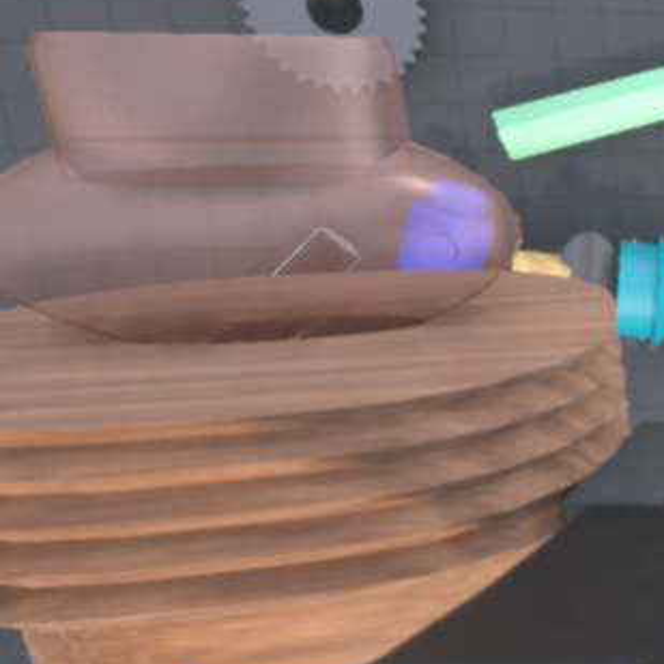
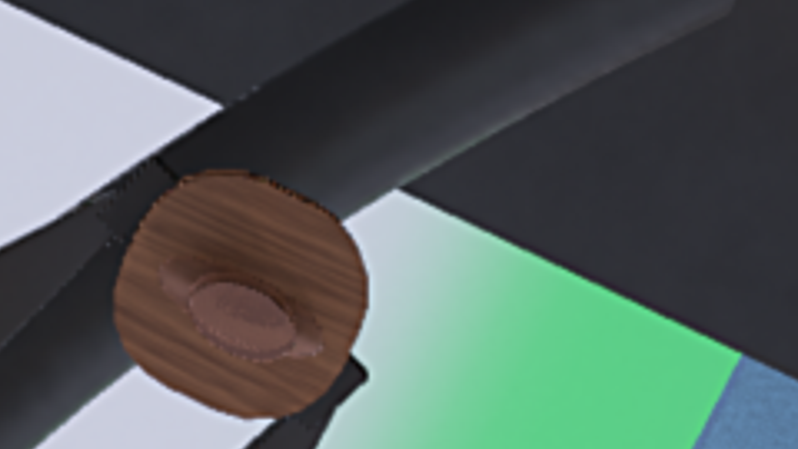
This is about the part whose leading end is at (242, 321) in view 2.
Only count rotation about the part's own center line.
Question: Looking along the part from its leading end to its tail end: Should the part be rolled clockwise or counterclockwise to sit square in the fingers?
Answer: Clockwise

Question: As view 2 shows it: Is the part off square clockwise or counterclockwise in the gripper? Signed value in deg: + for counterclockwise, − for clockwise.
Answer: 19

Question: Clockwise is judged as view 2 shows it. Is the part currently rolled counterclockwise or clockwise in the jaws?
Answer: Counterclockwise
